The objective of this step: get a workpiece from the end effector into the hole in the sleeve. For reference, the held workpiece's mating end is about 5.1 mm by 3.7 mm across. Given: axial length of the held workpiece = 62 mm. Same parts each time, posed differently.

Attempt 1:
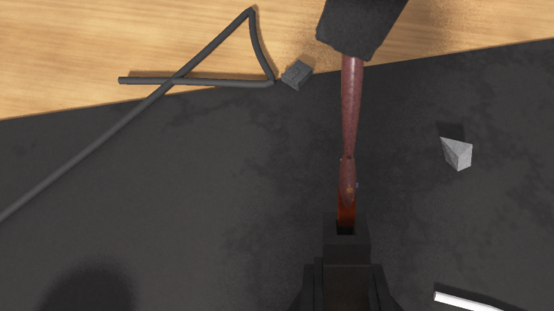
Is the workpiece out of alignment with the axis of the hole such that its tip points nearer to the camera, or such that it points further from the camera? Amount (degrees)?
0°

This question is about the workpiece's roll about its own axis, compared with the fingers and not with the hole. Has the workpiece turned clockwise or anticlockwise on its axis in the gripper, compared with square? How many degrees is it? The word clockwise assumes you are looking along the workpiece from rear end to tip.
0°

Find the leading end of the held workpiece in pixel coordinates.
(345, 219)

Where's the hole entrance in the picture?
(345, 227)

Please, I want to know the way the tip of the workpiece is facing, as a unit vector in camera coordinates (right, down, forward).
[0.00, 0.91, 0.43]

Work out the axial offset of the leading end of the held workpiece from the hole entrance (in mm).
2.1

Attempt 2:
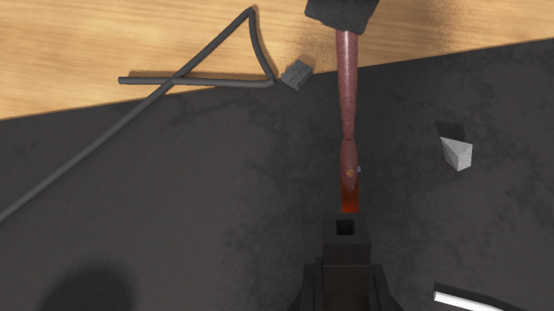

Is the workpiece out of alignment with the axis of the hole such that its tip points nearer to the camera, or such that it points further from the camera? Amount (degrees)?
1° nearer

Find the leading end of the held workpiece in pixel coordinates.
(349, 206)

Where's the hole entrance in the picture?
(345, 227)

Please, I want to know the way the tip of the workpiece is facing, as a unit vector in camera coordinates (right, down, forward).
[0.05, 0.91, 0.41]

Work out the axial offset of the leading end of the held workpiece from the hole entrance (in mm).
6.7

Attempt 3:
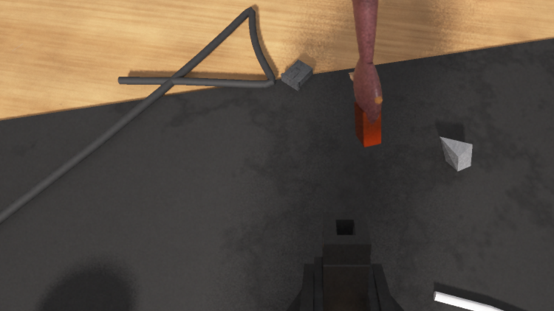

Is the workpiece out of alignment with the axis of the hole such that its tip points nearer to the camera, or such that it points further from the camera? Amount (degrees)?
9° further

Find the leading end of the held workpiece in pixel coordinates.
(368, 139)

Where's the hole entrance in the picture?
(345, 227)

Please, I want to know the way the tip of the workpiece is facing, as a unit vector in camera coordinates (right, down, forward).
[0.10, 0.83, 0.55]

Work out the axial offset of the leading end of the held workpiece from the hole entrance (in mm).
23.0

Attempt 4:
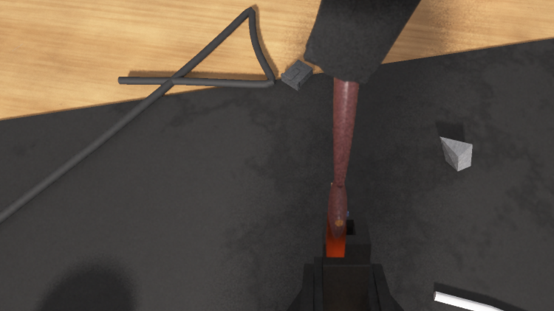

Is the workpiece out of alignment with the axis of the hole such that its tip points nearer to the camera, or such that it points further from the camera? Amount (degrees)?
1° further

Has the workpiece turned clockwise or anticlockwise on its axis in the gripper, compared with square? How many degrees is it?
0°

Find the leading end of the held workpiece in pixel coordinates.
(334, 249)

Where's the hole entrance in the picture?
(345, 227)

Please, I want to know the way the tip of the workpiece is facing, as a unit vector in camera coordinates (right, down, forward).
[-0.03, 0.90, 0.44]

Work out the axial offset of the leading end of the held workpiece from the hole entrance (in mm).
0.3

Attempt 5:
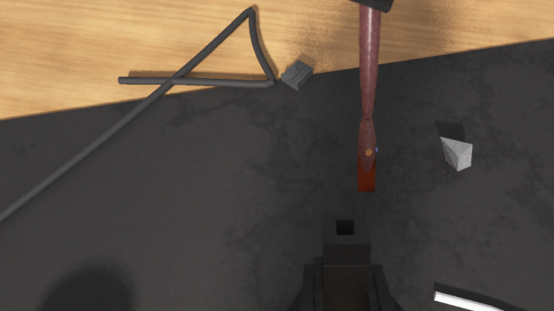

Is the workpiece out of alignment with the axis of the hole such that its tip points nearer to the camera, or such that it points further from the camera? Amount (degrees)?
1° further

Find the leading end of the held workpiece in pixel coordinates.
(365, 186)

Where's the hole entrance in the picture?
(345, 227)

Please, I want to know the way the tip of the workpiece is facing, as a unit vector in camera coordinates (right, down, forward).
[0.04, 0.90, 0.43]

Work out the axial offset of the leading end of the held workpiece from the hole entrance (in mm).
9.7

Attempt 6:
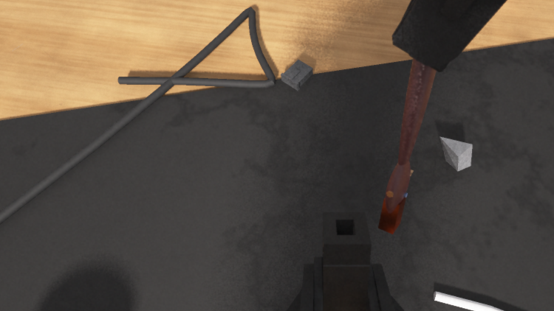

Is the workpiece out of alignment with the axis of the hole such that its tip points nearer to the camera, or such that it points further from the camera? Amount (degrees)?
2° nearer

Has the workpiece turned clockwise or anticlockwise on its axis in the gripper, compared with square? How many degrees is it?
20° clockwise

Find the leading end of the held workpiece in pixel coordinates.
(389, 226)

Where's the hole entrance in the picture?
(345, 227)

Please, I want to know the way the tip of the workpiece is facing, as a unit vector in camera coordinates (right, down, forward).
[-0.10, 0.91, 0.41]

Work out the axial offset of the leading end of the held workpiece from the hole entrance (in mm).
0.4

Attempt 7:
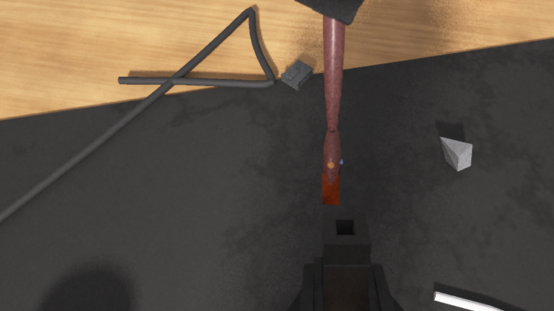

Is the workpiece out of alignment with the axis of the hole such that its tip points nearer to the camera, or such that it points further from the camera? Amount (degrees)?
0°

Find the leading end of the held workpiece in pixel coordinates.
(331, 198)

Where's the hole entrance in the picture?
(345, 227)

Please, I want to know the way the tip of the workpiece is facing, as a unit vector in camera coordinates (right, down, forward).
[0.00, 0.91, 0.43]

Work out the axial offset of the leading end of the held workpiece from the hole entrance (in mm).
8.3

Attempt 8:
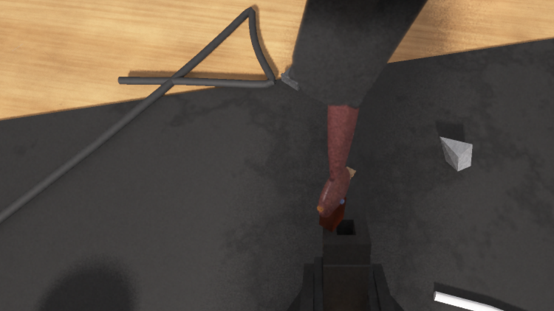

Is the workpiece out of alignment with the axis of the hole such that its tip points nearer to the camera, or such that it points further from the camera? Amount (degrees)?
19° further

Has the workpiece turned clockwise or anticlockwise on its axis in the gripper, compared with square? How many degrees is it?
23° clockwise

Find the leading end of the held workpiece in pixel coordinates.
(331, 221)

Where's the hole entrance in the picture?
(345, 227)

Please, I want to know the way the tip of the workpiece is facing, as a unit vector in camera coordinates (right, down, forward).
[-0.04, 0.71, 0.70]

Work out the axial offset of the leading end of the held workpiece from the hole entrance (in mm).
1.1
